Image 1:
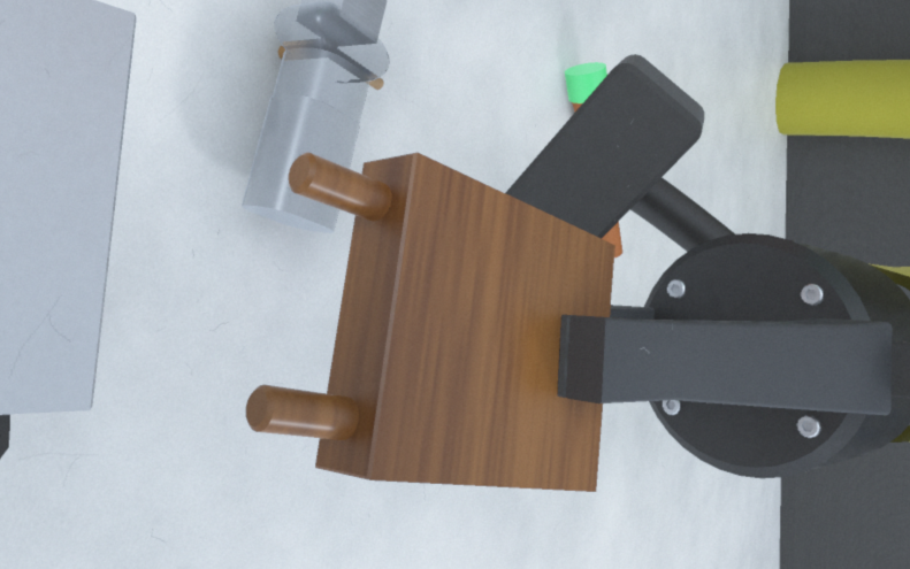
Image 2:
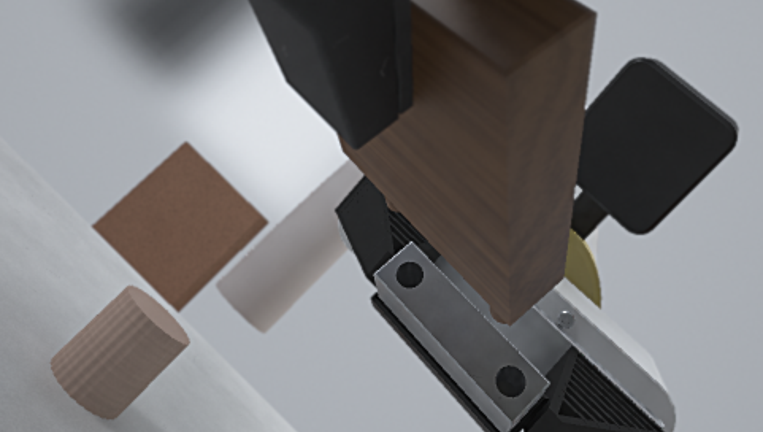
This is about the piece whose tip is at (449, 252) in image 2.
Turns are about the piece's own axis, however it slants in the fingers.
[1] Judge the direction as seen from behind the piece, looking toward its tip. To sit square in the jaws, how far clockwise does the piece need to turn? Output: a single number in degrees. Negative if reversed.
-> -3.4

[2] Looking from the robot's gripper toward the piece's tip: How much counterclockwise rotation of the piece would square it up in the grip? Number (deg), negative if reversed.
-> +3.4

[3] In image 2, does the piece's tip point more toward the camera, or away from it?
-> away

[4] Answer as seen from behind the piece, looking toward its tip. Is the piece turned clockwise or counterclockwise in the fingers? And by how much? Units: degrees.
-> clockwise, 3.4°

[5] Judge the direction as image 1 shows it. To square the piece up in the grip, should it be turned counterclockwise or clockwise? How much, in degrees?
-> clockwise, 3.4°
